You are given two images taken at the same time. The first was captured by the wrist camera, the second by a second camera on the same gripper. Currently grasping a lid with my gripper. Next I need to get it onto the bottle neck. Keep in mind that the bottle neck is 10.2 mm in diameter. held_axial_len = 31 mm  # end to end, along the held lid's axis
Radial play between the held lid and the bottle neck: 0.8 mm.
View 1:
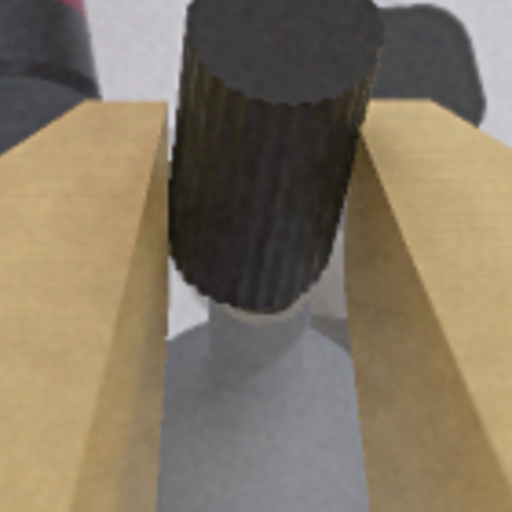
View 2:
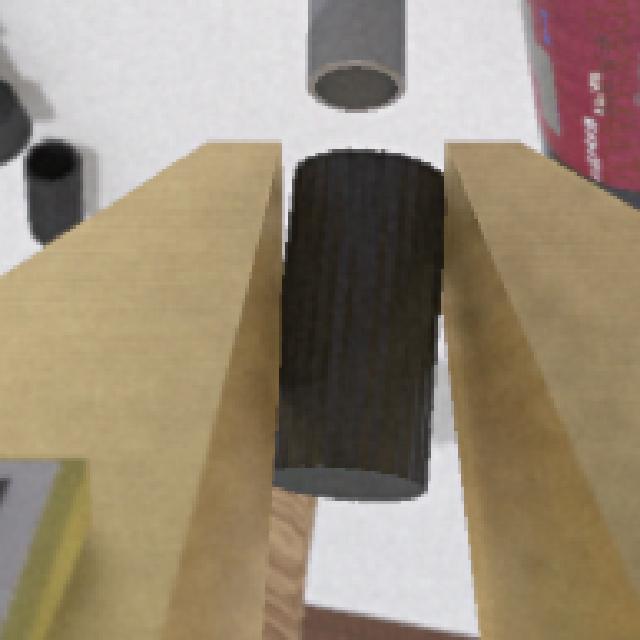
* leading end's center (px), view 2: (371, 179)
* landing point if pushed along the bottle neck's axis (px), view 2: (372, 82)
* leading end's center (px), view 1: (248, 236)
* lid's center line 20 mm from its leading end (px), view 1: (271, 105)
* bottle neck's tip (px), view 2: (356, 88)
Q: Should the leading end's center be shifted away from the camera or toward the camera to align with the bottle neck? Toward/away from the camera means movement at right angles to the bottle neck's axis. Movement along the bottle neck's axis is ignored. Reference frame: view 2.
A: away
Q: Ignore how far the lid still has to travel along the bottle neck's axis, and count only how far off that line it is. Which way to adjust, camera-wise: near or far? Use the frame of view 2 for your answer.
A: Far.
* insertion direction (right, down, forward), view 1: [-0.02, 0.45, 0.89]
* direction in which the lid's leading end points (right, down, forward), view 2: [0.09, -0.94, 0.33]
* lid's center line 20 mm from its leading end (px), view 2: (354, 375)
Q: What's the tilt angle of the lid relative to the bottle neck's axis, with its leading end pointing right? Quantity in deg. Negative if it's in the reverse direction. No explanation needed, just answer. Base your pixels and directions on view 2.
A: +4.0
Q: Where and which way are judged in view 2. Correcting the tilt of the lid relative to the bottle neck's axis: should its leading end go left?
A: yes
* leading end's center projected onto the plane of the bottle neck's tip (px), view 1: (245, 287)
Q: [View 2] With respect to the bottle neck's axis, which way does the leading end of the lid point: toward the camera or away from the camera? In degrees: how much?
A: 6.0 deg toward
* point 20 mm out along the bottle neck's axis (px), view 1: (269, 177)
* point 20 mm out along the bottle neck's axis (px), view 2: (353, 266)
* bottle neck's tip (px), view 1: (262, 275)
